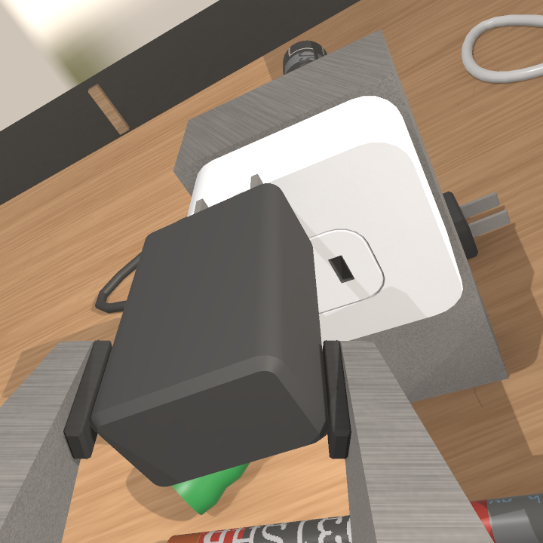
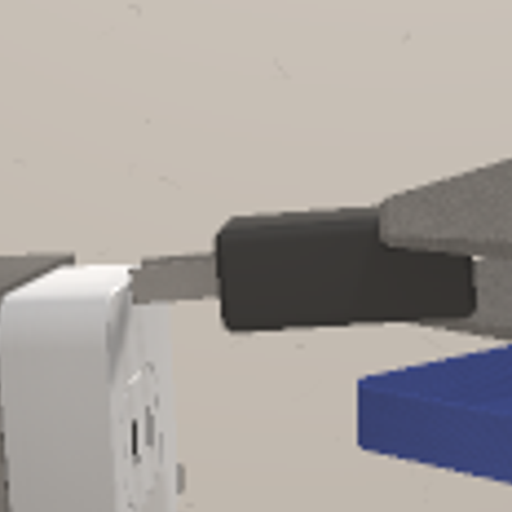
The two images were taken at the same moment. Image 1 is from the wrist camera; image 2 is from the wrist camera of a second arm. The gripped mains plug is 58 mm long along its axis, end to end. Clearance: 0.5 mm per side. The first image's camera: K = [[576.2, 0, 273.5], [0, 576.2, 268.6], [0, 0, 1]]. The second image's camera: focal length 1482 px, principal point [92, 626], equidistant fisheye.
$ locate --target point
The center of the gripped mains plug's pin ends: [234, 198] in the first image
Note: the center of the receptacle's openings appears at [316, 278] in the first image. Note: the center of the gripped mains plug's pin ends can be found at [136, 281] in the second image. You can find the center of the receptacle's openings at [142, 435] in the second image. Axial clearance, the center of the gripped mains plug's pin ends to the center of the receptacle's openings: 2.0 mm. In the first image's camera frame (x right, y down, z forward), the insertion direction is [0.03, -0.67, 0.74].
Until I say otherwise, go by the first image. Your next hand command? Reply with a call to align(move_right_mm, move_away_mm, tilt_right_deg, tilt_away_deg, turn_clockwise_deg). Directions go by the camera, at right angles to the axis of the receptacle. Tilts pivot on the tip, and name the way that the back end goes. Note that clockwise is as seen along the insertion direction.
align(18.8, 23.0, -2, 4, 0)
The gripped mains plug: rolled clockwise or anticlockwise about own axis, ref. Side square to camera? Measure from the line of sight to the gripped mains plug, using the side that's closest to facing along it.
anticlockwise
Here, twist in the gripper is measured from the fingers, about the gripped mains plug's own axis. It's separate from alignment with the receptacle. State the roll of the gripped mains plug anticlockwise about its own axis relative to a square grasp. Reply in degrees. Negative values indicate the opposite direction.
26.6
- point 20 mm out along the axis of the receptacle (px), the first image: [318, 343]
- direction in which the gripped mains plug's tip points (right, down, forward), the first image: [0.00, -0.61, 0.79]
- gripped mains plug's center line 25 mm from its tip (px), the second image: [279, 269]
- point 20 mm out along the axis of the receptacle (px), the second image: [250, 435]
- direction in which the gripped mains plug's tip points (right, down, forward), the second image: [-0.98, 0.05, 0.21]
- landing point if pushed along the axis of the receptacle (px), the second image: [125, 281]
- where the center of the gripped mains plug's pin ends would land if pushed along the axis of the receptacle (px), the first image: [234, 193]
